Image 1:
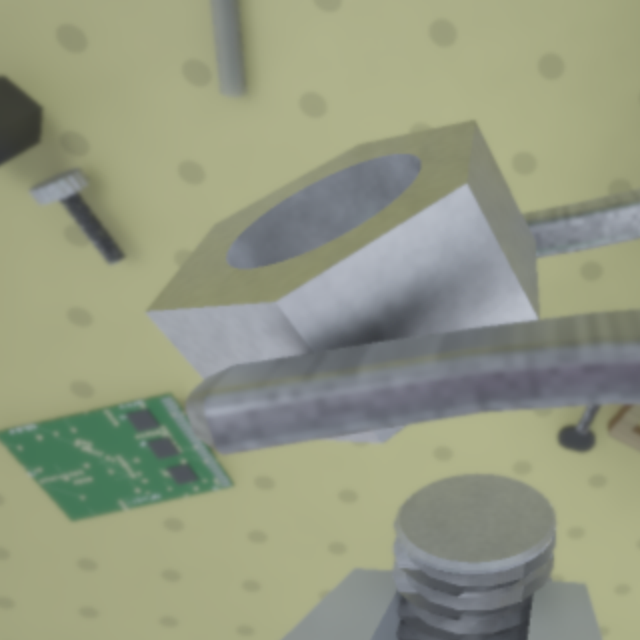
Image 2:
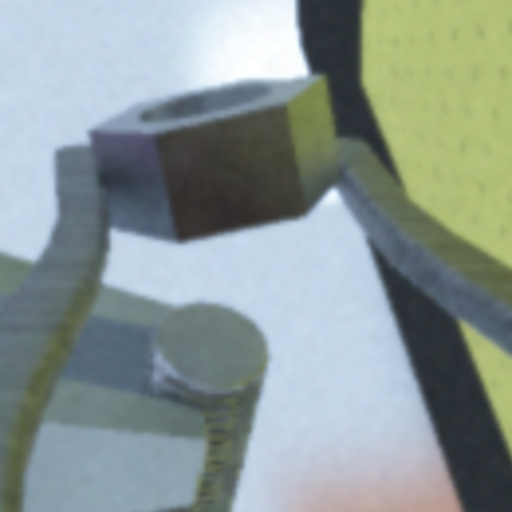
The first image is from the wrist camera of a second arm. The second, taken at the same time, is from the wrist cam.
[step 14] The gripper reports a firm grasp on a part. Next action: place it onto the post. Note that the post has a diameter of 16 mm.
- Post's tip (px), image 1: [478, 513]
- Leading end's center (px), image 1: [408, 332]
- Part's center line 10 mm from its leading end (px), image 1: [349, 242]
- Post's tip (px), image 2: [210, 342]
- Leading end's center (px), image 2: [224, 205]
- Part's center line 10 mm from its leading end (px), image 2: [209, 130]
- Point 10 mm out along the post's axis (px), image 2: [219, 290]
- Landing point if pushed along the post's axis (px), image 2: [208, 301]
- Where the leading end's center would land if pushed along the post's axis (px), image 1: [401, 505]

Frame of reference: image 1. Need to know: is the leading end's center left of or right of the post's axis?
Left

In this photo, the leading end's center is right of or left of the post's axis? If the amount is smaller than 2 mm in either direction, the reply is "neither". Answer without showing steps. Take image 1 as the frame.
Left

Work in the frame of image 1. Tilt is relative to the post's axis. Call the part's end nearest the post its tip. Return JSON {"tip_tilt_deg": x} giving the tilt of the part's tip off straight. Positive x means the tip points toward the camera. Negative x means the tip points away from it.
{"tip_tilt_deg": -11.6}

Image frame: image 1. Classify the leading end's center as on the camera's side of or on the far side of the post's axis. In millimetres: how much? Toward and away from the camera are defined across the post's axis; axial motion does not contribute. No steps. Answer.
Far side, 1.6 mm

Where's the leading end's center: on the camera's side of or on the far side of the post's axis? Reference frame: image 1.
Far side
